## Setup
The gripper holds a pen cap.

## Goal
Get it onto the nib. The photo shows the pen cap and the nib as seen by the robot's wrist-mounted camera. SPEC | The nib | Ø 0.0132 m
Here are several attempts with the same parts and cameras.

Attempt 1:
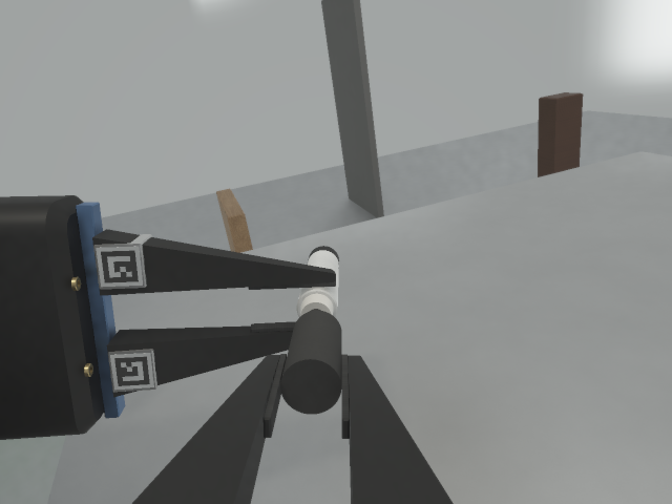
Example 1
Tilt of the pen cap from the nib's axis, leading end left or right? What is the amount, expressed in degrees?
0°
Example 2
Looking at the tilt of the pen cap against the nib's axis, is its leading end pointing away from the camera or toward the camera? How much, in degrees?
0°
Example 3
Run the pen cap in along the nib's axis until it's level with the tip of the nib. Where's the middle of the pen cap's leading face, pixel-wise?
(319, 318)
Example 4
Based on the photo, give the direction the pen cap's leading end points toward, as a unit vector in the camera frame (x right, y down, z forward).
[0.01, -0.25, 0.97]

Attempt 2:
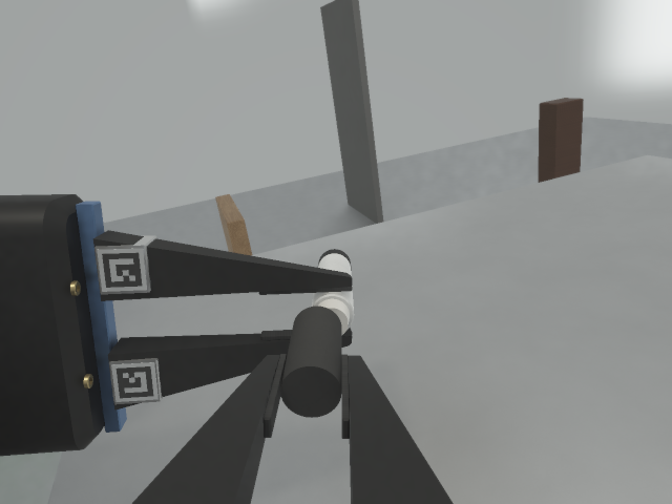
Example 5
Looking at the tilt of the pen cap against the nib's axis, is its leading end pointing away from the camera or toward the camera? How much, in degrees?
Toward, 6°
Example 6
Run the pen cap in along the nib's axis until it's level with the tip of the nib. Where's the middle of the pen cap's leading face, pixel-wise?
(317, 326)
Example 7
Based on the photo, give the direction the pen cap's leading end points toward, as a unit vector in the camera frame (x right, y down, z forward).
[0.01, -0.34, 0.94]

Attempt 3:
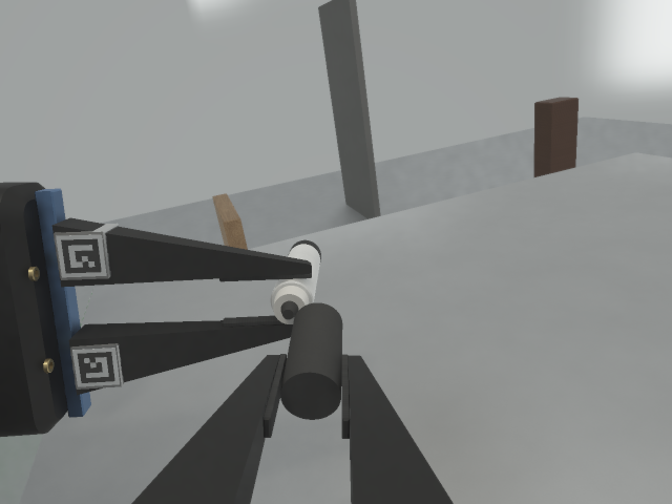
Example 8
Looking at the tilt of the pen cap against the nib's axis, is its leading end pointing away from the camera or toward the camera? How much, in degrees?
Toward, 11°
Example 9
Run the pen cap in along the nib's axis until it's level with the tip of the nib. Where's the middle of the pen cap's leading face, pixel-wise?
(318, 317)
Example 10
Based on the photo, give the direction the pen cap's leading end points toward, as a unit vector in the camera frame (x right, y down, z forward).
[0.02, -0.42, 0.91]
